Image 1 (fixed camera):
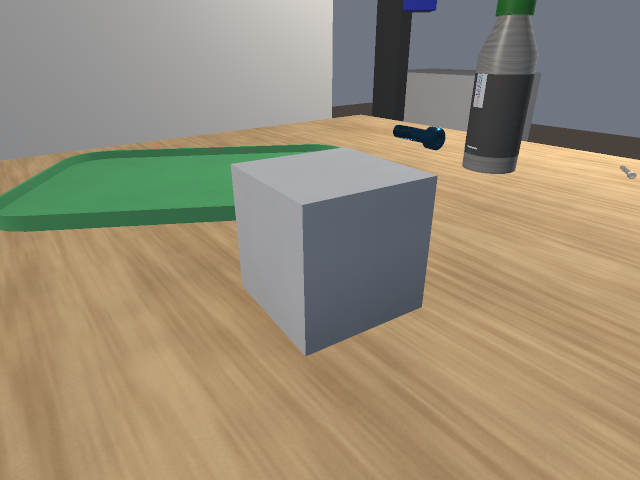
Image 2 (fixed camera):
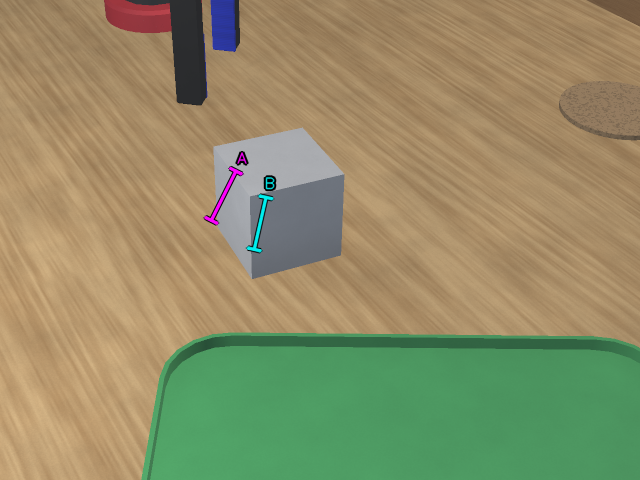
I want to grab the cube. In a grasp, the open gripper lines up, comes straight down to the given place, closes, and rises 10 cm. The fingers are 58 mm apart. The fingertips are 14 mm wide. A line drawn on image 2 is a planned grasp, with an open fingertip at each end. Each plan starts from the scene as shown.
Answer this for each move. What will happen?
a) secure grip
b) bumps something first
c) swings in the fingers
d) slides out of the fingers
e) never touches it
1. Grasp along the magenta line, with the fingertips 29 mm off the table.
d
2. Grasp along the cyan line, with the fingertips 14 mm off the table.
b
